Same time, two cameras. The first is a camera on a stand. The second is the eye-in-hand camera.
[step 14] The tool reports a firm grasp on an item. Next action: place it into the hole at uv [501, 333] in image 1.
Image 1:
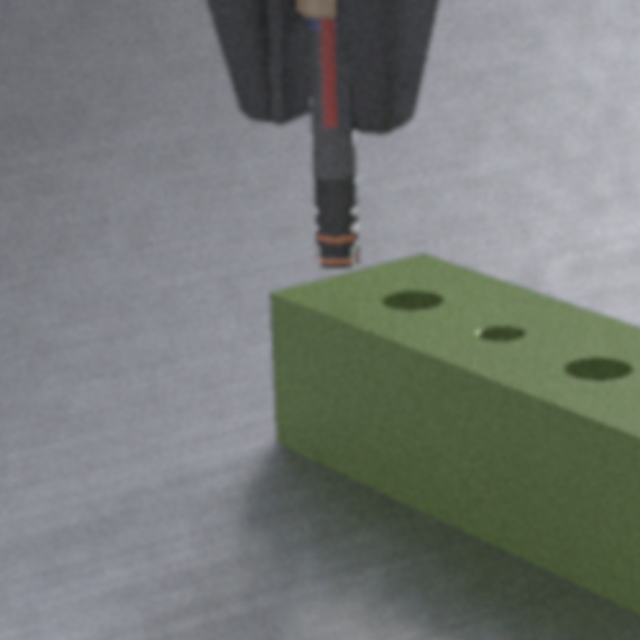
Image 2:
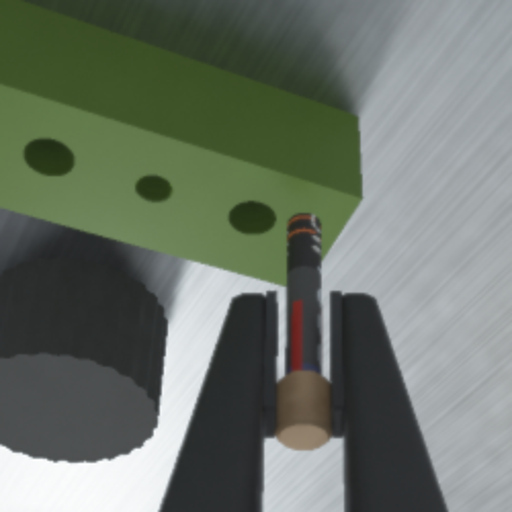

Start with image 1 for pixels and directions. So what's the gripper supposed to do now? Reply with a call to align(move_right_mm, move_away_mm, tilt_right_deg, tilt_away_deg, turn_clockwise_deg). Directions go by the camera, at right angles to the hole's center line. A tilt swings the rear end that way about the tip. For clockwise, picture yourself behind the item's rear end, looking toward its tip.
align(18.6, -13.4, 0, 0, 0)
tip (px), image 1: [337, 262]
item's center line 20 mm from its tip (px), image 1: [332, 95]
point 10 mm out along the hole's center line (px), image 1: [500, 248]
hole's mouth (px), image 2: [154, 188]
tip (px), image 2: [304, 224]
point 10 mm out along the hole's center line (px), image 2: [147, 237]
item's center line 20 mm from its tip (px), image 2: [303, 328]
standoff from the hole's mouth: 4.5 mm
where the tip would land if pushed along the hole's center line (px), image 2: [304, 203]
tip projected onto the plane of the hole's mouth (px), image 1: [338, 299]
